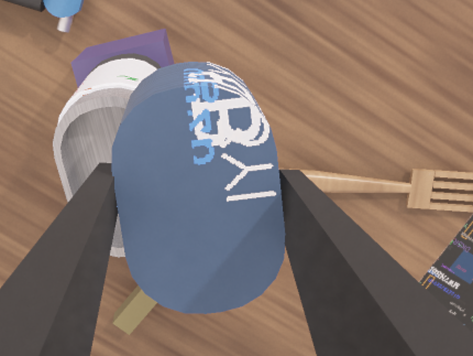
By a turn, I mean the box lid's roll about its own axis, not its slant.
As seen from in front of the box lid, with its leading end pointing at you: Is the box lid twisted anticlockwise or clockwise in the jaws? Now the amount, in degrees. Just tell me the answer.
Clockwise, 9 deg

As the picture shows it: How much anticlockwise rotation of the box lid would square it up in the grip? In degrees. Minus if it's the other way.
-9

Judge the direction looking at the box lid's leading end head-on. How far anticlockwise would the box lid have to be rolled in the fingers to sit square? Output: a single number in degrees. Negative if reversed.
9
